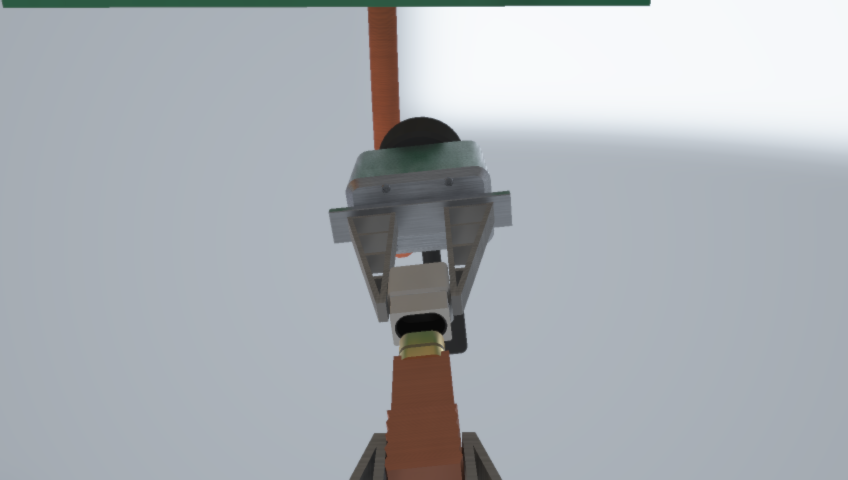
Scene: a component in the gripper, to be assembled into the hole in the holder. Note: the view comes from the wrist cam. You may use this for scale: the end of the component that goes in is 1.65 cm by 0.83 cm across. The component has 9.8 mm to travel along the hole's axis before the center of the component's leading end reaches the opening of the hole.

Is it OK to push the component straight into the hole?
Yes. It's lined up and straight, so guide it straight in.
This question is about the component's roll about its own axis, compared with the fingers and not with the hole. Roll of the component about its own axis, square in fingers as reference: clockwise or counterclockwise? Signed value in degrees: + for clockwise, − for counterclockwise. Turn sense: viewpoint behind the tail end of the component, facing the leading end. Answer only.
-6
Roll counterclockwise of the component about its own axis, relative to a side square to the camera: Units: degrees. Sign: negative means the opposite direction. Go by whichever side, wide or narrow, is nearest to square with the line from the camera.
5
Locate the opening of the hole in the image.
(421, 327)
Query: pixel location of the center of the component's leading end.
(421, 340)
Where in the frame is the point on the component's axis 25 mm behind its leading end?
(422, 382)
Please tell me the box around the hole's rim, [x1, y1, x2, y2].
[396, 314, 445, 340]
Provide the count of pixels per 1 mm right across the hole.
2.6
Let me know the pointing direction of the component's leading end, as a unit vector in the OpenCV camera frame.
[-0.02, -0.40, 0.92]
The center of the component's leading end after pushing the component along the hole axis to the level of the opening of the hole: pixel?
(421, 326)
